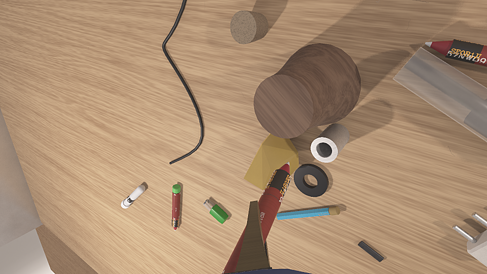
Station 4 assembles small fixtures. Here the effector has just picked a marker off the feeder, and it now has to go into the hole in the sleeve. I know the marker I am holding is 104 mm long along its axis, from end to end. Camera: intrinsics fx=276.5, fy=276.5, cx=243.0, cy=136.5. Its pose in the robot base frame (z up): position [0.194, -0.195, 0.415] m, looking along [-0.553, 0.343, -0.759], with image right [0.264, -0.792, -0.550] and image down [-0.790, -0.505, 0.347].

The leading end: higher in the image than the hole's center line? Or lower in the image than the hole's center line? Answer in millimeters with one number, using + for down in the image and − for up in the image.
-13.9
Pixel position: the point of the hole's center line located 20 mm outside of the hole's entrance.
[315, 159]
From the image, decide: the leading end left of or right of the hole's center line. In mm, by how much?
7.3 mm left
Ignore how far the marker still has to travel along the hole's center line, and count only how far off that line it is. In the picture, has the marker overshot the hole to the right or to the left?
It has overshot to the left.
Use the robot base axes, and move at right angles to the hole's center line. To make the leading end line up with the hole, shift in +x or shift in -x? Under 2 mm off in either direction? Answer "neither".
-x
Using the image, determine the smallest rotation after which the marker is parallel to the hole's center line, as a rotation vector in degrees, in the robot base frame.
[-12, 7, 0]
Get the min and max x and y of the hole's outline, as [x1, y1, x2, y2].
[316, 142, 331, 157]
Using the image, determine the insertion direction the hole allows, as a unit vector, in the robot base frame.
[0.00, 0.00, -1.00]
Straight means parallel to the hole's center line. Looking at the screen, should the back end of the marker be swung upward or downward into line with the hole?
upward
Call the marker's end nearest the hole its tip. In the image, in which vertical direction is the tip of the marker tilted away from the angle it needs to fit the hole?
Up
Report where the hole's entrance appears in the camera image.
[323, 150]
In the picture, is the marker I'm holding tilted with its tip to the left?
Yes
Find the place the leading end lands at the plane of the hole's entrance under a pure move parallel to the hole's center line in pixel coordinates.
[317, 133]
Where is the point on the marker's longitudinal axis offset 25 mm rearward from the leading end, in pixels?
[277, 186]
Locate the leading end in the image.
[288, 162]
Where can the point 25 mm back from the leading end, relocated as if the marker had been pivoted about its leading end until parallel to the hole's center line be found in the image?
[271, 178]
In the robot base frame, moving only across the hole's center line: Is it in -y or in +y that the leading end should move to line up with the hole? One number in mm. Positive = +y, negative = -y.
-11.3
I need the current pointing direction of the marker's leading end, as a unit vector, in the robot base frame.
[0.12, 0.21, -0.97]
